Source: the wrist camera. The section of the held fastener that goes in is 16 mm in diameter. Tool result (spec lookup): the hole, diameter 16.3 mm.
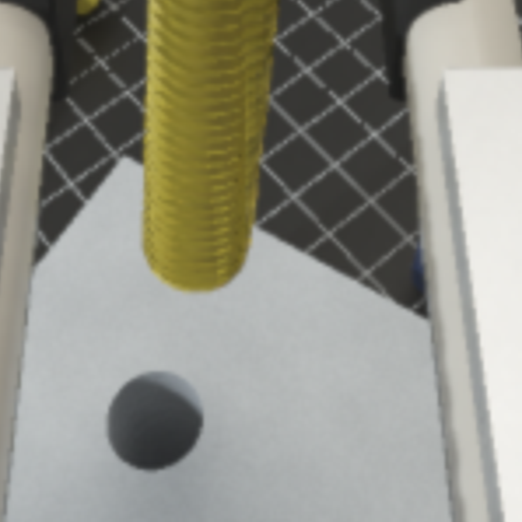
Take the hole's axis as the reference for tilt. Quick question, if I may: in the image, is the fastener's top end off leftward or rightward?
It is off 9.2° rightward.
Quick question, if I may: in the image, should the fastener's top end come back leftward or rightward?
It should come back 9.2° leftward.
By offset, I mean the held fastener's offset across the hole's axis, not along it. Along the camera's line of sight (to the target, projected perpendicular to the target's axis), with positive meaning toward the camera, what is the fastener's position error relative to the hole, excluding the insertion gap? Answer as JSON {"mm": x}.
{"mm": -2}
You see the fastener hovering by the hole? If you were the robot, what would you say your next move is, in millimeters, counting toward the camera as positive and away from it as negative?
+2 mm
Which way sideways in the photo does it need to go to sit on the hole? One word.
left
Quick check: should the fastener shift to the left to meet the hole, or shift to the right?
It should shift to the left.
